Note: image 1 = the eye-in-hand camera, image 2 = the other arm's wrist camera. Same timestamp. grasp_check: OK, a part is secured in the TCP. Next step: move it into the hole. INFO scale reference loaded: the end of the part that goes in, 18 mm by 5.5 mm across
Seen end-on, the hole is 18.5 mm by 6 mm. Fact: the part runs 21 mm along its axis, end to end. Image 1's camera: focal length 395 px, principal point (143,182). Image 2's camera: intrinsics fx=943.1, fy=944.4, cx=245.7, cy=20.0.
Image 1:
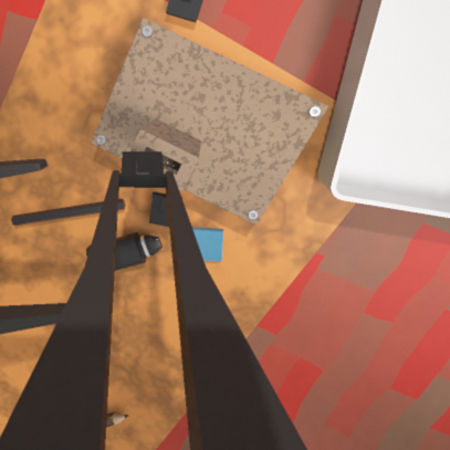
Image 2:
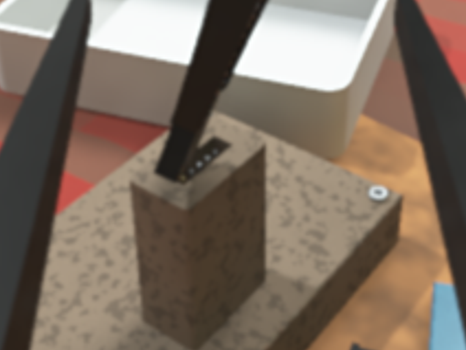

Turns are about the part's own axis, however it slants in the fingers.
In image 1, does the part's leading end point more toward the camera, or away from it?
away
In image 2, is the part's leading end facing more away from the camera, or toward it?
away
